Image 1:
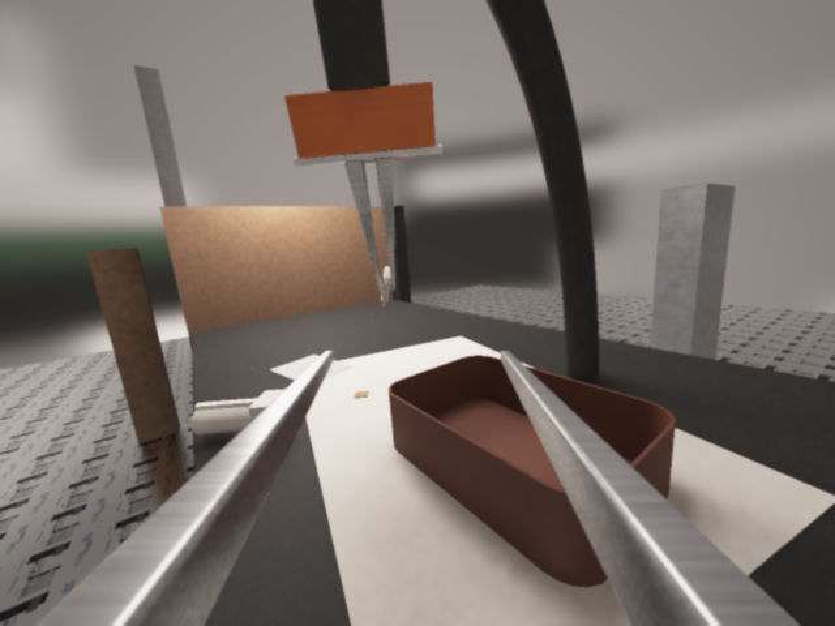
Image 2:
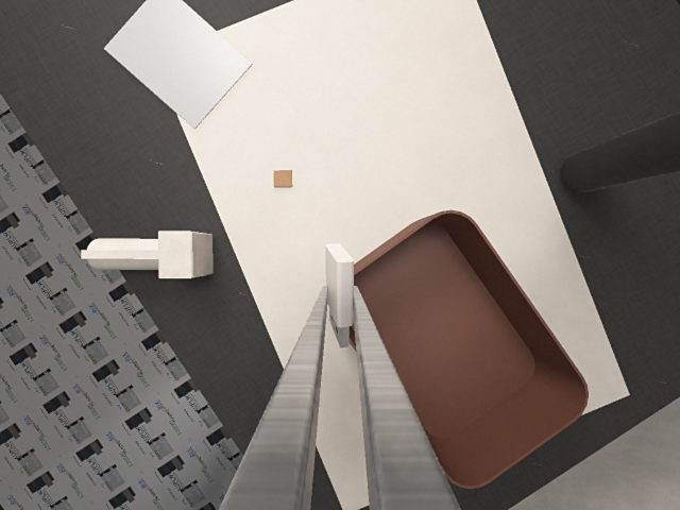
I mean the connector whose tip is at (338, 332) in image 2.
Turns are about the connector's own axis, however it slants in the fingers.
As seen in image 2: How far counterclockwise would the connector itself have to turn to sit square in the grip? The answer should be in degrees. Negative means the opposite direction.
-14
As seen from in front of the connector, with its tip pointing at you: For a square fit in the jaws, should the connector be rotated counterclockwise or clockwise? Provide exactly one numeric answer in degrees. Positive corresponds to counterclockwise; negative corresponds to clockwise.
14
